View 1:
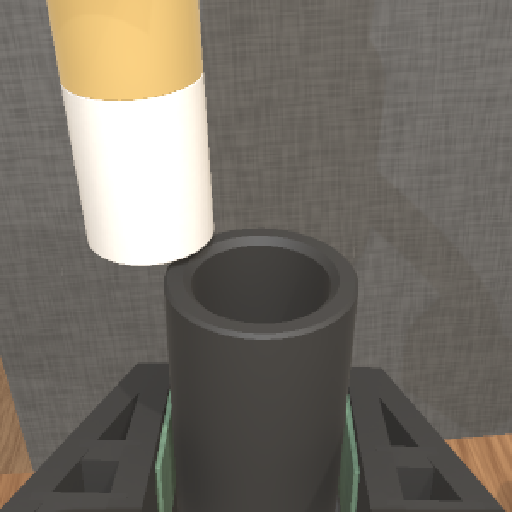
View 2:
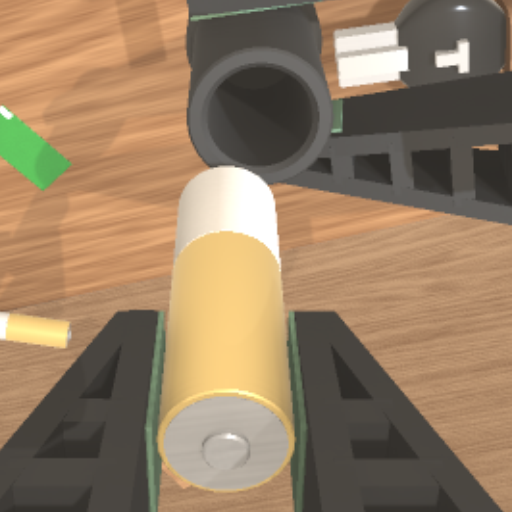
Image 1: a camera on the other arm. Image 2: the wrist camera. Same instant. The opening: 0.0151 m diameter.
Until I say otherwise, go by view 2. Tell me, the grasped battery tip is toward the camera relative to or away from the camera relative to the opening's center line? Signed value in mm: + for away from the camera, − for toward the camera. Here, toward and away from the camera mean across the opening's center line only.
+13.4

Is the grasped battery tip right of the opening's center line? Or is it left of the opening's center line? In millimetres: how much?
5.3 mm left

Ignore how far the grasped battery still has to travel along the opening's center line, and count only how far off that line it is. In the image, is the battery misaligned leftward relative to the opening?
Yes

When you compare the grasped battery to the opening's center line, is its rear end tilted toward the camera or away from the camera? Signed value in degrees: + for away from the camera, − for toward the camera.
+3

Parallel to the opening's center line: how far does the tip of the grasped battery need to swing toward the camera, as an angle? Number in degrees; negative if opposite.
-3
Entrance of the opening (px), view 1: (261, 276)
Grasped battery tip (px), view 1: (151, 234)
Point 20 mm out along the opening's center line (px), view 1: (264, 96)
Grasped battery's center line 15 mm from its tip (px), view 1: (136, 108)
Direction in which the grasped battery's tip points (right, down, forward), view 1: [0.03, 0.81, 0.58]
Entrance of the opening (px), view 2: (260, 120)
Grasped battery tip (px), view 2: (226, 208)
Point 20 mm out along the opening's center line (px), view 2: (265, 179)
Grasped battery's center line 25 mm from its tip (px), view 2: (226, 305)
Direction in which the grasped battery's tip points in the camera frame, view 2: [0.00, -0.53, 0.85]
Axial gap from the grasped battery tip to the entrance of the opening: 0.6 mm
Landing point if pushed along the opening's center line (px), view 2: (226, 206)
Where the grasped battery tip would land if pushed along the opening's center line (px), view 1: (151, 239)

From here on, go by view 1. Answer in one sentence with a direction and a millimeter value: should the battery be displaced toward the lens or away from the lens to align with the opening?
It should be displaced 8.1 mm toward the lens.

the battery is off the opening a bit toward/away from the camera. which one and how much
away, 8.1 mm
